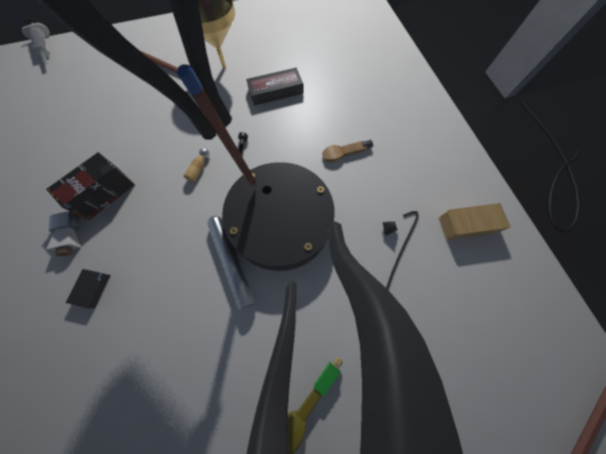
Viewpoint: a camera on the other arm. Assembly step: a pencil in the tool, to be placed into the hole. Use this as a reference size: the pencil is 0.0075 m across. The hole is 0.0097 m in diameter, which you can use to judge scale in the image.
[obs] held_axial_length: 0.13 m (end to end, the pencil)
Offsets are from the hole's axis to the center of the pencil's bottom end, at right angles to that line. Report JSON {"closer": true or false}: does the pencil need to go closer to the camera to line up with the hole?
{"closer": true}
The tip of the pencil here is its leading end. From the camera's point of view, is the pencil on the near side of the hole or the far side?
The far side.
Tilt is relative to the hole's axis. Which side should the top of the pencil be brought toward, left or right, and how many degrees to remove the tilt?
Right, 6.1°
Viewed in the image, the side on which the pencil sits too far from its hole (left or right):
Left
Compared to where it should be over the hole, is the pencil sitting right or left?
left
